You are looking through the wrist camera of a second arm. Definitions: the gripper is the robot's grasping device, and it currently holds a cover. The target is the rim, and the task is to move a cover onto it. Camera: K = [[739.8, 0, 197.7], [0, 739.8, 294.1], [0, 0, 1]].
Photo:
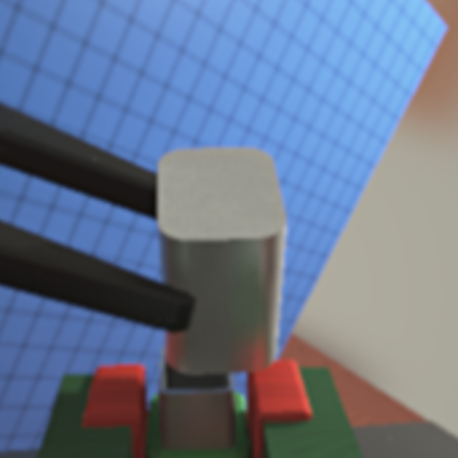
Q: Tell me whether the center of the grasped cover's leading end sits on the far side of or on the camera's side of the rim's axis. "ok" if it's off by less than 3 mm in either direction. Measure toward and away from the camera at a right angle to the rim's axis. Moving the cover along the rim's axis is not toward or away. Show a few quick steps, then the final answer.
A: Leading end at [218, 321], rim at [195, 366]
Gap along the axis ≈ 6.7 mm
Pushed straight on, it lands at [218, 355]
Its miss has a component of 9.8 px away from the camera
Scale that way ≈ 2.42 px/mm
Offset = 9.8 / 2.42 = 4.0 mm
Final answer: Far side
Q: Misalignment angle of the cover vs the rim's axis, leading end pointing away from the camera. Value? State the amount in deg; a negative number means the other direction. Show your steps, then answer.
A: If it were straight, the cover would be seen about 68° from end-on
It's seen about 48° from end-on
Its tail end leans 68 - 48 = 20° towards the camera, so its leading end points away from the camera
Final answer: +20
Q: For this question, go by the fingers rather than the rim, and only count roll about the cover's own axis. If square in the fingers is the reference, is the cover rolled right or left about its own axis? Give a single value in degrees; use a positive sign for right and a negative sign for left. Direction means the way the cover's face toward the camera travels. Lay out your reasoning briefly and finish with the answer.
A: Across its leading end, its midline runs from [165, 323] to [270, 319]
Square in the fingers, that would run from [169, 308] to [268, 334]
So it's rolled about 24° right
Final answer: +24
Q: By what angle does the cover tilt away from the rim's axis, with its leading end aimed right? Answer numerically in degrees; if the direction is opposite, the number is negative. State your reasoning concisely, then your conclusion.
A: Leading end at [218, 321]
20 mm back along its center line: [218, 228]
If it were straight, that would be at [216, 211]
The difference has a component of 1.3 px right
At about 6.1 px/mm, that's 1.3 / 6.1 = 0.2 mm
Its tail end leans asin(0.2 / 20) = 1° that way, so its leading end points left
Final answer: -1
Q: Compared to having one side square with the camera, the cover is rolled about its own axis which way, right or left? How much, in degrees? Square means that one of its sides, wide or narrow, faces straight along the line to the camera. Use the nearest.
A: Right, 4 deg
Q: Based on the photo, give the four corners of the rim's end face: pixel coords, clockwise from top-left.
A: [161, 343], [228, 341], [235, 391], [157, 394]
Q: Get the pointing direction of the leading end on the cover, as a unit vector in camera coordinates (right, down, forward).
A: [0.01, 0.76, 0.64]
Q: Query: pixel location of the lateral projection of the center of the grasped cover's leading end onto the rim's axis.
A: [194, 330]
